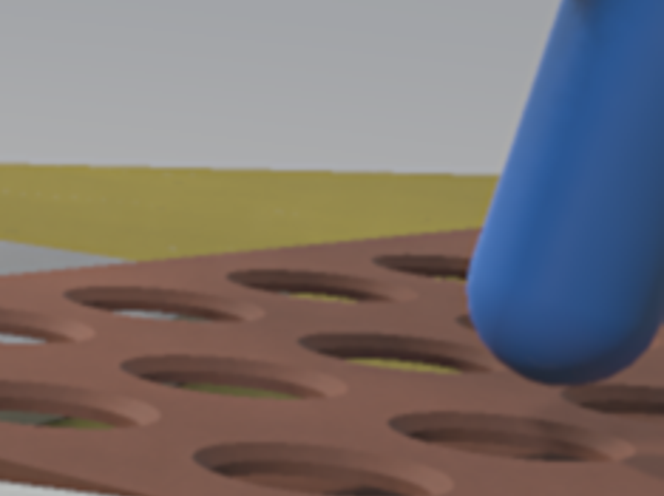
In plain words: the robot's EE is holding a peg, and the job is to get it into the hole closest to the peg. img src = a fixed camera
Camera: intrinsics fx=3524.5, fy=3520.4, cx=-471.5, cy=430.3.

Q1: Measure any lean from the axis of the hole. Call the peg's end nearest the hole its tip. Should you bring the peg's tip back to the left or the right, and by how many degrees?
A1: The right, 11.5°
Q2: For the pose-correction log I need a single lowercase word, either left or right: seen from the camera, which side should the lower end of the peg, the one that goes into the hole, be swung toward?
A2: right
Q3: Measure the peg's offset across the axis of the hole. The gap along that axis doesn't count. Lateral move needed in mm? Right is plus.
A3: -1 mm
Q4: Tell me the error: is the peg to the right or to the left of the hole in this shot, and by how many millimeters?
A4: To the right, 1 millimeter
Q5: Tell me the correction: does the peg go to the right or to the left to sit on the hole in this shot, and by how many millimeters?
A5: To the left, 1 millimeter
